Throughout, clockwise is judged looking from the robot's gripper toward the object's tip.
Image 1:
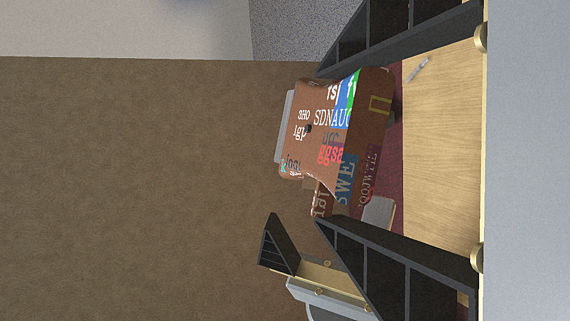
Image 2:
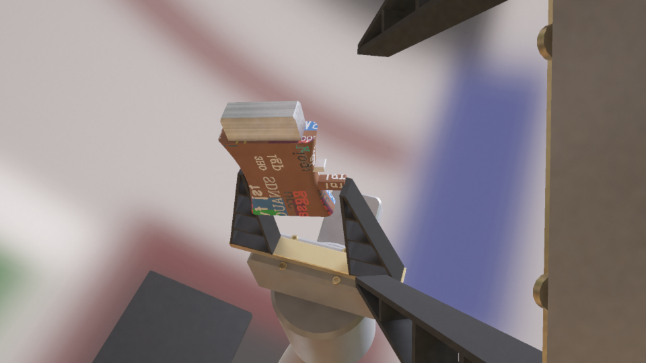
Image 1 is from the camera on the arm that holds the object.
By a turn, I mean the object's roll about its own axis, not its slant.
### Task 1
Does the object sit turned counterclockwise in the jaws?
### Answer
no
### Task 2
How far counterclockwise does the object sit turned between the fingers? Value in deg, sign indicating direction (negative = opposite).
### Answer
-10
